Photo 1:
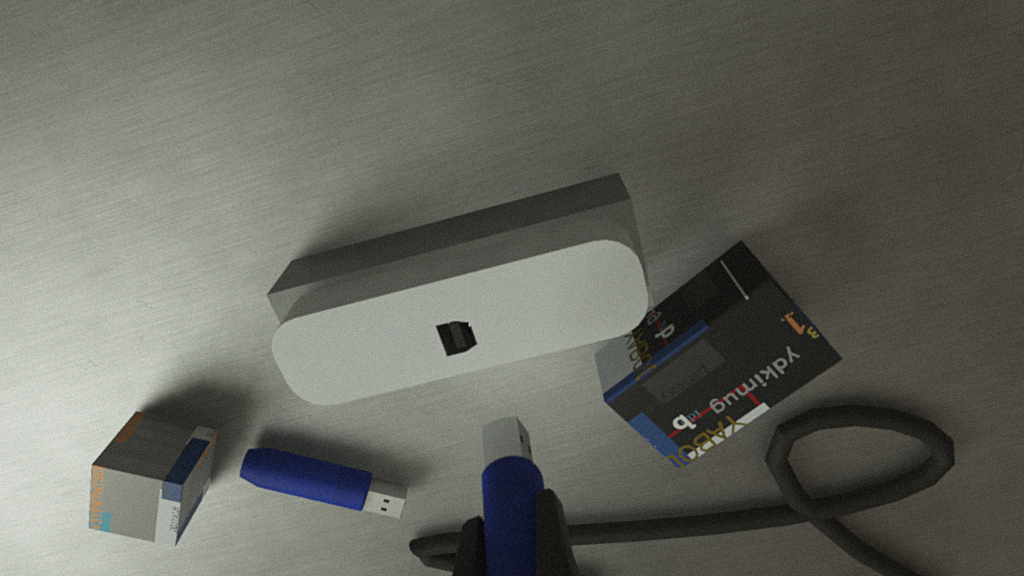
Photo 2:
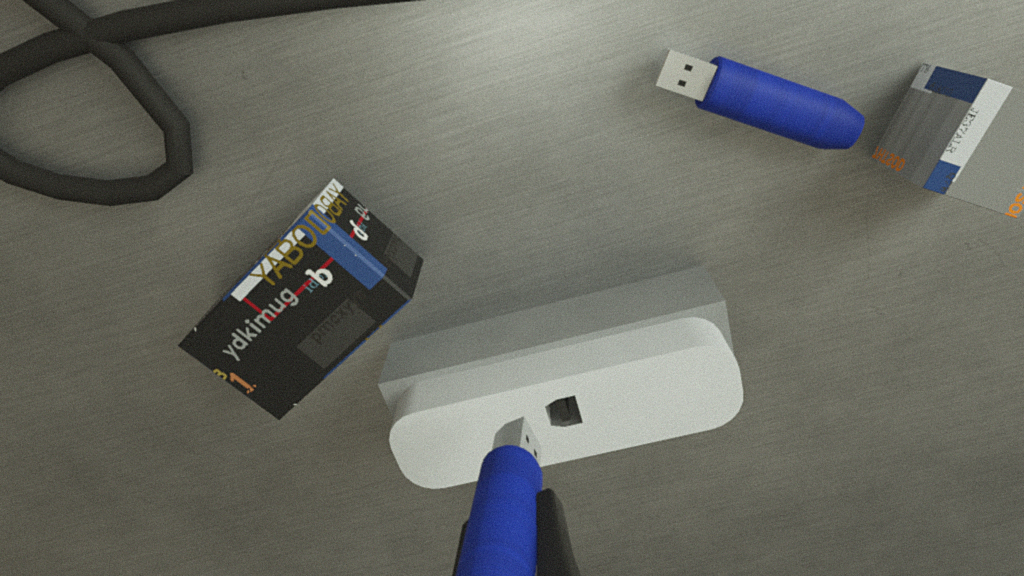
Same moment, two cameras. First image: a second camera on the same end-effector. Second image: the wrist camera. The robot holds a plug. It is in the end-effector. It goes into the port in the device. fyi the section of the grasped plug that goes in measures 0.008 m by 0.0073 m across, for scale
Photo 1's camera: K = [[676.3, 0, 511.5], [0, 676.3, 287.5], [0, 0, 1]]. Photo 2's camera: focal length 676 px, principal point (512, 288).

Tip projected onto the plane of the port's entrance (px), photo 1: (507, 373)
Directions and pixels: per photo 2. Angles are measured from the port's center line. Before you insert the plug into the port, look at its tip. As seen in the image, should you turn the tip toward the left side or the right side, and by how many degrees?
The left side, 5 degrees
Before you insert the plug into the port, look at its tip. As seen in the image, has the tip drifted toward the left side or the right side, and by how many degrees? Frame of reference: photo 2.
The right side, 5 degrees
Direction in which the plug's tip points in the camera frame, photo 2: [0.09, -0.32, 0.94]
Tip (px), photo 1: (506, 430)
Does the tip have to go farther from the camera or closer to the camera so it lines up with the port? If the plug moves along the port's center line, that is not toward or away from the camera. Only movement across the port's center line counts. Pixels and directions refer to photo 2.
Farther
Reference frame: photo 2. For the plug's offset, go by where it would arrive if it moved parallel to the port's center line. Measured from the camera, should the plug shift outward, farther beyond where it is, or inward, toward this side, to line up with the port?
Outward
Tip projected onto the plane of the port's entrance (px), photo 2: (516, 379)
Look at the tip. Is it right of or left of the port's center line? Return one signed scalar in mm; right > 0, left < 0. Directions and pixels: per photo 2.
-11
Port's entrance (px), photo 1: (457, 337)
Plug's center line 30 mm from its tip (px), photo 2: (502, 535)
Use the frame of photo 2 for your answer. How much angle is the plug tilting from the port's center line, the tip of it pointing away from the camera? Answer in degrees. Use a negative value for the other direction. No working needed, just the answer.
7
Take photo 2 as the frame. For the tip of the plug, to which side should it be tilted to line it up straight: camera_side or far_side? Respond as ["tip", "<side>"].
["tip", "camera_side"]
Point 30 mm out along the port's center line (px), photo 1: (445, 418)
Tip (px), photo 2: (517, 437)
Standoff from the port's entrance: 21 mm
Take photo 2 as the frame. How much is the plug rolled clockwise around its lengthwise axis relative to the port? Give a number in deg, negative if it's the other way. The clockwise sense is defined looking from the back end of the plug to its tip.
-12
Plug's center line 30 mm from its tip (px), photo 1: (521, 560)
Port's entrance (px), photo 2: (563, 412)
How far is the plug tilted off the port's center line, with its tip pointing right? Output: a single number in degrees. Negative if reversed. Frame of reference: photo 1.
-6
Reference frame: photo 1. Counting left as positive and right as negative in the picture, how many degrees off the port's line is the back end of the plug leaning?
-6°
